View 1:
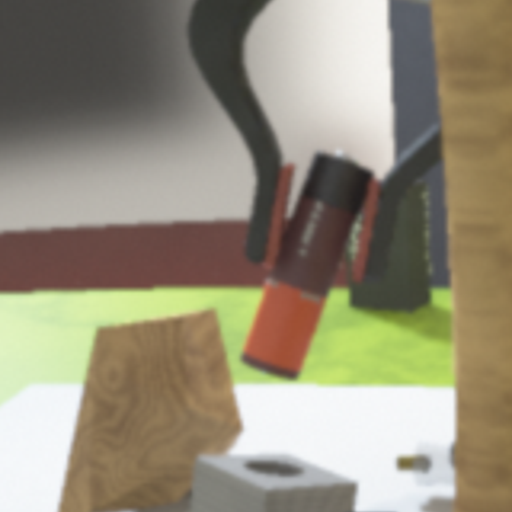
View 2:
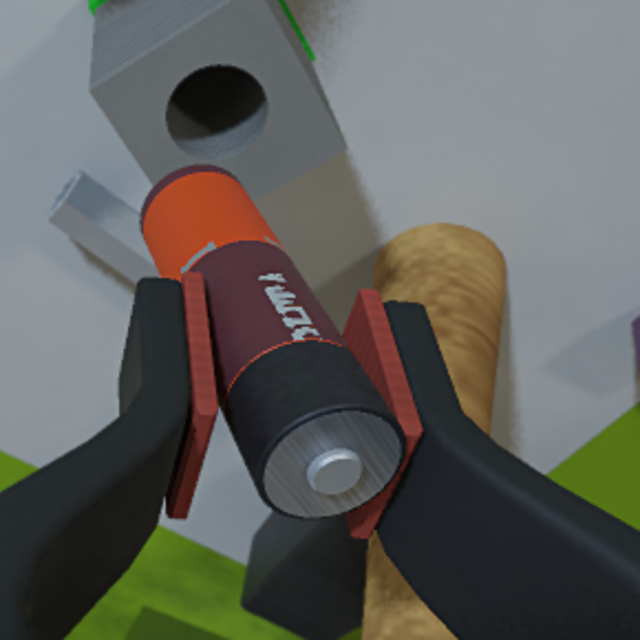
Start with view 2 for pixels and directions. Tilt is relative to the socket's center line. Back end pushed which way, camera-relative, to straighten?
Toward the camera.
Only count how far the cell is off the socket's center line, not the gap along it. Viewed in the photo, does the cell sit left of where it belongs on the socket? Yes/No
Yes
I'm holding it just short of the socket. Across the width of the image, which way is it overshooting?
To the left.
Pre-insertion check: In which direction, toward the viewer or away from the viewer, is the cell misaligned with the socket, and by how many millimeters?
Away from the viewer, 3.3 mm
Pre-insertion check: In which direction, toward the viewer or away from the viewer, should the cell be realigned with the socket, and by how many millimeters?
Toward the viewer, 3.3 mm
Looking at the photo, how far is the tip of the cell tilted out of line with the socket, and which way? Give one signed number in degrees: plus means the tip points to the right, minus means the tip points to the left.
-11°
